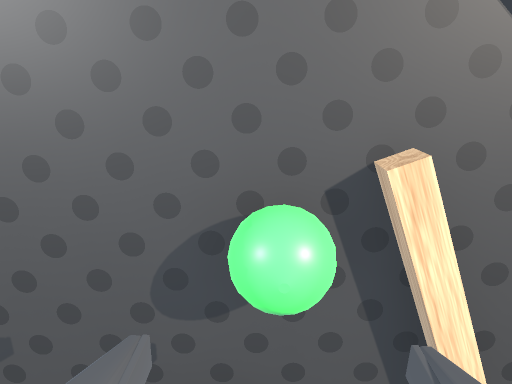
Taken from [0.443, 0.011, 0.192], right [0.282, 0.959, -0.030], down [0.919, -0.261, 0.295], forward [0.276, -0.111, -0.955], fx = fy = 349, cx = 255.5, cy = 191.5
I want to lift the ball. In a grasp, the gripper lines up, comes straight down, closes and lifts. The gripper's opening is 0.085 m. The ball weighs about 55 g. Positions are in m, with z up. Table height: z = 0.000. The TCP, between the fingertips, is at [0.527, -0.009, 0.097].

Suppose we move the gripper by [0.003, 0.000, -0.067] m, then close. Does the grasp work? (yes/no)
yes

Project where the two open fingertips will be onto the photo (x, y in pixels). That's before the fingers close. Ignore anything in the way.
[194, 260] and [359, 266]

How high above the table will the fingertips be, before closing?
0.030 m

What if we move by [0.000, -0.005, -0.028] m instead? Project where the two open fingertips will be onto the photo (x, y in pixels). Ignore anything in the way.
[160, 302] and [367, 310]

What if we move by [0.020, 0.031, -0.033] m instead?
[259, 315] and [459, 323]

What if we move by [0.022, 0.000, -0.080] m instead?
[209, 278] and [359, 283]
